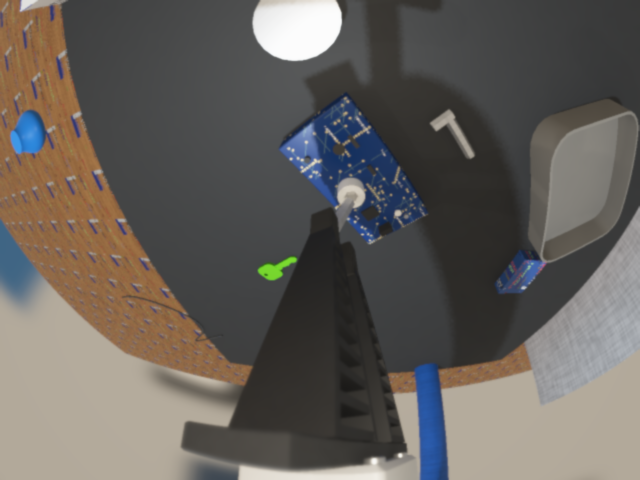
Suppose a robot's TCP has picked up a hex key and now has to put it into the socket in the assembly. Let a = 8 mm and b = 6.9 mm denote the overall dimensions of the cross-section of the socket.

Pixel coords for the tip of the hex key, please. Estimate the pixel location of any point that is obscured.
[349, 201]
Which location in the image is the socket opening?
[351, 197]
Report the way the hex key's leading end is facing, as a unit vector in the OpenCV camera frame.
[0.41, -0.67, 0.62]
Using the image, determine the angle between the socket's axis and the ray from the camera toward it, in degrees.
34
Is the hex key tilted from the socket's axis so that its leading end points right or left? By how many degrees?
21° right
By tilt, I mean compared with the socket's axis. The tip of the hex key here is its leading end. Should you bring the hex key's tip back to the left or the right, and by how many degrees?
The left, 21°
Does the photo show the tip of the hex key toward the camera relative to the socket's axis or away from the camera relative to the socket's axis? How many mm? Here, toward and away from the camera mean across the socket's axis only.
1.1 mm away
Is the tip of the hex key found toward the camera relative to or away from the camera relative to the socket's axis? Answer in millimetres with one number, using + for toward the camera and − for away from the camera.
-1.1
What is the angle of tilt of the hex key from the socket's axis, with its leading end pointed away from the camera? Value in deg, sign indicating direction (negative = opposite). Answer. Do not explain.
-1
